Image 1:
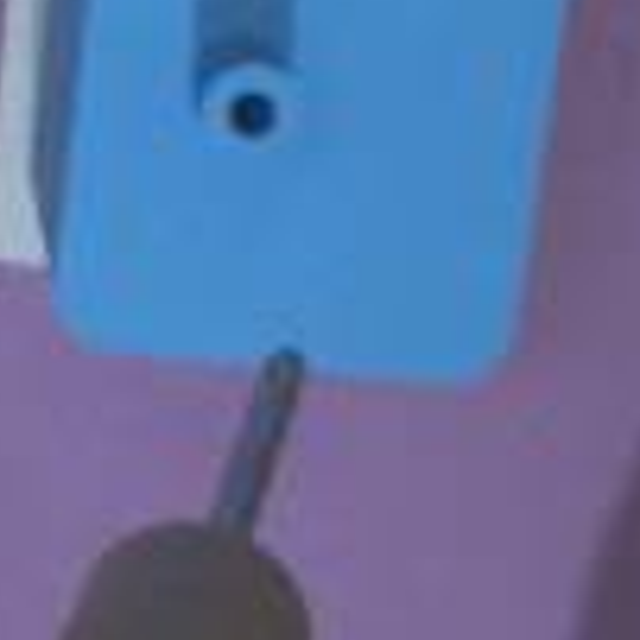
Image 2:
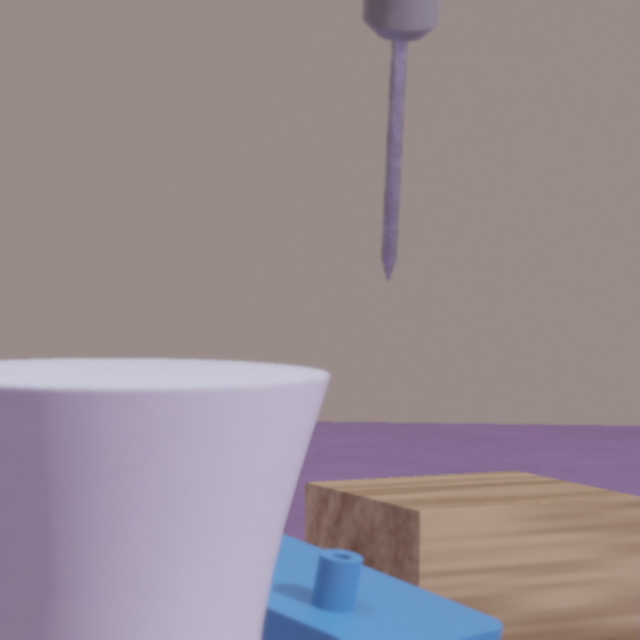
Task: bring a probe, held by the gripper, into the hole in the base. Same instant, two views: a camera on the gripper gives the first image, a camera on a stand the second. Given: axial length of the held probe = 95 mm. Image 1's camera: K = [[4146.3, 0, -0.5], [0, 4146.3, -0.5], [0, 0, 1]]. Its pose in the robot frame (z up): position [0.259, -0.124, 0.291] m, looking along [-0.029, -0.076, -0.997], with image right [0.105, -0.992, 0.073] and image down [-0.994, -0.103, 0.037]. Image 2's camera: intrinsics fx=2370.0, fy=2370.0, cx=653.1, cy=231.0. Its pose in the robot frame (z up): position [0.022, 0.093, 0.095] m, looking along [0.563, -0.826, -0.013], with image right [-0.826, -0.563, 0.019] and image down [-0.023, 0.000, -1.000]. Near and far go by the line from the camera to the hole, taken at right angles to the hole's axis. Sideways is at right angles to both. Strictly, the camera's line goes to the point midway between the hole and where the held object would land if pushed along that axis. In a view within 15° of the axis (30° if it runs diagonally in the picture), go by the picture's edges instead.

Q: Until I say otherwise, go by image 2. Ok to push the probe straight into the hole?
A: Not yet. Swing the probe's rear end 6.3 degrees to the right and 11.9 degrees away from the viewer, pivoting on its tip. Move the probe 2.9 mm away from the viewer. Then push it straight in.
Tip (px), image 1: (293, 349)
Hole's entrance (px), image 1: (253, 114)
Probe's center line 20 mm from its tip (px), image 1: (243, 489)
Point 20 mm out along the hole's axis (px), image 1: (292, 206)
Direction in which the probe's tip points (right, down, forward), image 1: [0.18, -0.24, 0.95]
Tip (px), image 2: (387, 280)
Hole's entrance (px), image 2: (341, 555)
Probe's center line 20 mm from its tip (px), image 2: (394, 142)
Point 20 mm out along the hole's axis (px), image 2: (364, 419)
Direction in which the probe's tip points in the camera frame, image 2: [-0.08, 0.94, 0.33]
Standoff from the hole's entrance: 40.5 mm
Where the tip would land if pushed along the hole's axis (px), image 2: (340, 561)
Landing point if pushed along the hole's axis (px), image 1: (212, 139)
